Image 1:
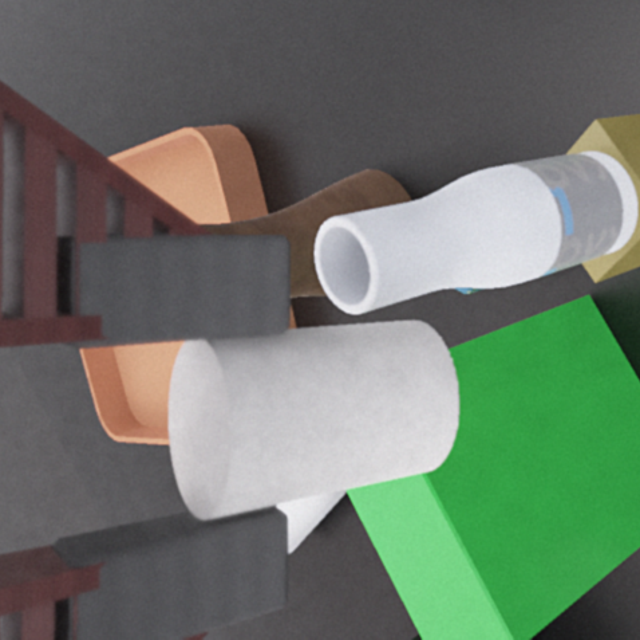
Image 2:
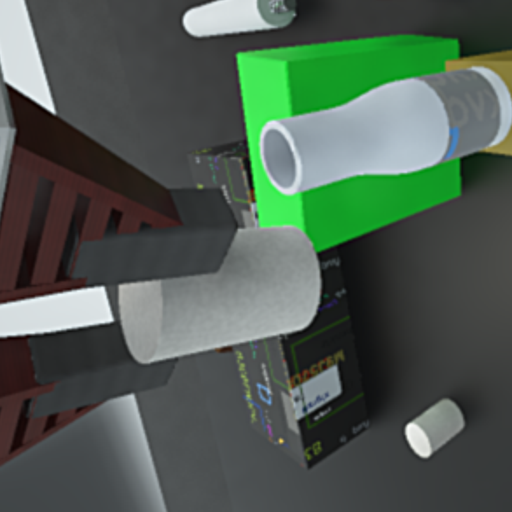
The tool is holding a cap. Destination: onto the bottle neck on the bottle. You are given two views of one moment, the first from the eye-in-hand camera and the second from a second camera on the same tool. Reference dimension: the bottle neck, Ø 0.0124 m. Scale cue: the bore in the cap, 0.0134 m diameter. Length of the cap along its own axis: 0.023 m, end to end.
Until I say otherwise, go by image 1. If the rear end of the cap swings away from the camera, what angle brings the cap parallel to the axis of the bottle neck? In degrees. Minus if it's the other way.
-6
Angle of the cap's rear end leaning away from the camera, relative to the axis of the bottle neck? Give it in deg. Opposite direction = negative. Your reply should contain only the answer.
6
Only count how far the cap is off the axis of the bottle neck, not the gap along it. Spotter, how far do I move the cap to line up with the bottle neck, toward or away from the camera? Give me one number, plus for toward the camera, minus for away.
-9 mm
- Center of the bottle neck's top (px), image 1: [344, 266]
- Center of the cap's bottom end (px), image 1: [419, 395]
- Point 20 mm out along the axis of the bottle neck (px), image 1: [179, 307]
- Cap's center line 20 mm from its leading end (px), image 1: [236, 421]
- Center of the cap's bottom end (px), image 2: [293, 277]
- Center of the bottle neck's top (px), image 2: [278, 158]
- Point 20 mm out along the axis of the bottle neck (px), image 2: [149, 191]
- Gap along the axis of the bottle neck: 2 mm
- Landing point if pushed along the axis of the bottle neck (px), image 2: [304, 272]
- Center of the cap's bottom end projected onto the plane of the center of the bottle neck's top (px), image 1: [434, 388]
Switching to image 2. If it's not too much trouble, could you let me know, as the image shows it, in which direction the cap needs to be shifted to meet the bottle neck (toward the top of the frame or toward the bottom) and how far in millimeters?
Toward the top of the frame, 19 mm
